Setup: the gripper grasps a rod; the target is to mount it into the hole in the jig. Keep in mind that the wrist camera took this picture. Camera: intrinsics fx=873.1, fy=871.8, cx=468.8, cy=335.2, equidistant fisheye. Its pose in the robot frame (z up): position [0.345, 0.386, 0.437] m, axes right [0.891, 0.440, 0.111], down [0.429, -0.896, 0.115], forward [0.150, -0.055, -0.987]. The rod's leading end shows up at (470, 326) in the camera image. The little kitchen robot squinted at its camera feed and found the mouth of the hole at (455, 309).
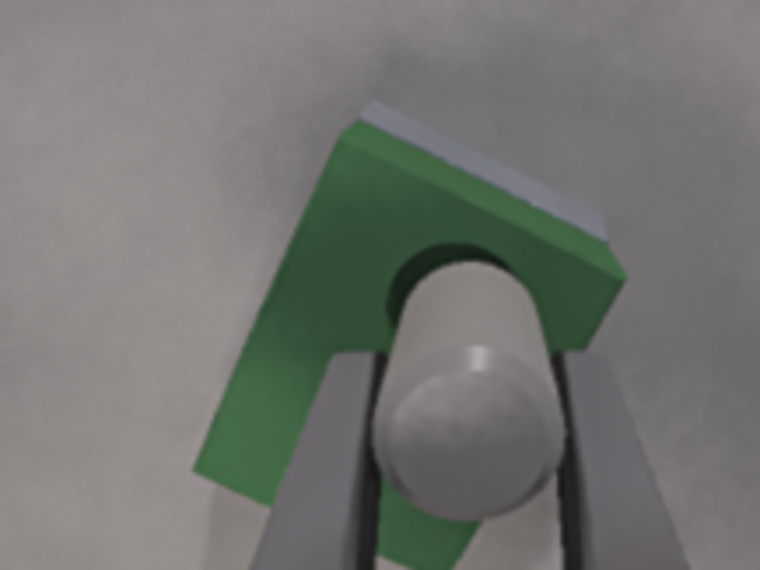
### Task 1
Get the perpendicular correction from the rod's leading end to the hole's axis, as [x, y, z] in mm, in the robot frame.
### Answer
[-2.2, -1.0, -0.2]
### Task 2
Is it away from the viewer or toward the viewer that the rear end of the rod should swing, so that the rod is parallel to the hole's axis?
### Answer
Away
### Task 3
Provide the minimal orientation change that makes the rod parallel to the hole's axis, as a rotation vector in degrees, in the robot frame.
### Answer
[2, 1, 0]
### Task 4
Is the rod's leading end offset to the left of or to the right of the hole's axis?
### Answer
Right
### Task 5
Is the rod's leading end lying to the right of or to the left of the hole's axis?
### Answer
Right
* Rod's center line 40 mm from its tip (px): (468, 429)
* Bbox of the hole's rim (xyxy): [386, 242, 524, 374]
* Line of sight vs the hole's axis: 17.7°
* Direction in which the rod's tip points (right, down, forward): [0.00, -0.30, 0.95]
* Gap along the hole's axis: 8.0 mm
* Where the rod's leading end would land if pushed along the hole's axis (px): (470, 310)
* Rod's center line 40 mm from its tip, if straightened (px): (470, 441)
